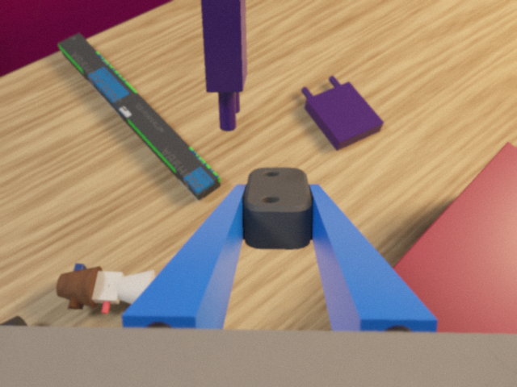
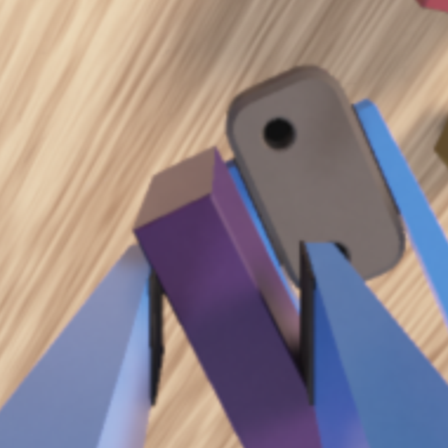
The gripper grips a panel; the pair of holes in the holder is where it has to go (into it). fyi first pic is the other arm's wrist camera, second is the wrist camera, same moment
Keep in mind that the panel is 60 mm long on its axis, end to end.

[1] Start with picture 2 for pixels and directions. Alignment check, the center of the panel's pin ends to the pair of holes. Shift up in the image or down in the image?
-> up

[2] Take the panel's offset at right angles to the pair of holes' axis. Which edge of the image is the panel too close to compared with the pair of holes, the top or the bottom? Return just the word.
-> bottom

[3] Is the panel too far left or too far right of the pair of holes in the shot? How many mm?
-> Left, 13 mm

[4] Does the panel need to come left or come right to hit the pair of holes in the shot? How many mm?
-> Right, 13 mm

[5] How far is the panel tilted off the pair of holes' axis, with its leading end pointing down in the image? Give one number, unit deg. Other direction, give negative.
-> 0

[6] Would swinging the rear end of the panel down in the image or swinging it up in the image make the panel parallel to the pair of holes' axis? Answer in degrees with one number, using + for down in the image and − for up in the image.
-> 0

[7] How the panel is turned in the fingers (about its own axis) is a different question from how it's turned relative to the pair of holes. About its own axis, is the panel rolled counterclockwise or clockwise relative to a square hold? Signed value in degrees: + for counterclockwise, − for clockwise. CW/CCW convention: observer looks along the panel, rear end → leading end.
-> 25

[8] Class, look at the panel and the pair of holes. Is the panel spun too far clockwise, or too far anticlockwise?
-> anticlockwise

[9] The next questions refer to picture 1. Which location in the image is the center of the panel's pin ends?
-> (230, 120)

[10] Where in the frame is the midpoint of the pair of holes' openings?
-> (270, 185)

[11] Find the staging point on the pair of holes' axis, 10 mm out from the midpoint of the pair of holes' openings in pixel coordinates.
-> (270, 160)

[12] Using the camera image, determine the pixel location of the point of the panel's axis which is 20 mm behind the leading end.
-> (228, 62)

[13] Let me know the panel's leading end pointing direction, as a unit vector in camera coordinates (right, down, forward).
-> [0.01, 0.92, 0.38]

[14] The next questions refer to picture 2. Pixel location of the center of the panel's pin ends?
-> (238, 252)

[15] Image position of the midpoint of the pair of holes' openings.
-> (306, 196)

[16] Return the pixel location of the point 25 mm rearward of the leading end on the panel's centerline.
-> (239, 286)

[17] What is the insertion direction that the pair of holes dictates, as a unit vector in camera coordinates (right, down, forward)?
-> [0.03, -0.21, 0.98]

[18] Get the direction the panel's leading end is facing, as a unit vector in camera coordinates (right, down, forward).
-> [0.03, -0.21, 0.98]

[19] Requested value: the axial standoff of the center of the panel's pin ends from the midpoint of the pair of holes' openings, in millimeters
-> 25

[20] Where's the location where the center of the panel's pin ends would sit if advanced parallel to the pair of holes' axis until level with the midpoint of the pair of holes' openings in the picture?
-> (237, 225)

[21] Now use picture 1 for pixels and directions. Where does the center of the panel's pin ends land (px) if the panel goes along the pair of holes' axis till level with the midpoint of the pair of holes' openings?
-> (233, 185)

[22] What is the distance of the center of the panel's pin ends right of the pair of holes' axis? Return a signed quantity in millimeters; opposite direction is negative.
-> -14

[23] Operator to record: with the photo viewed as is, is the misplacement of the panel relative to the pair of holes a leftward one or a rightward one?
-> Leftward
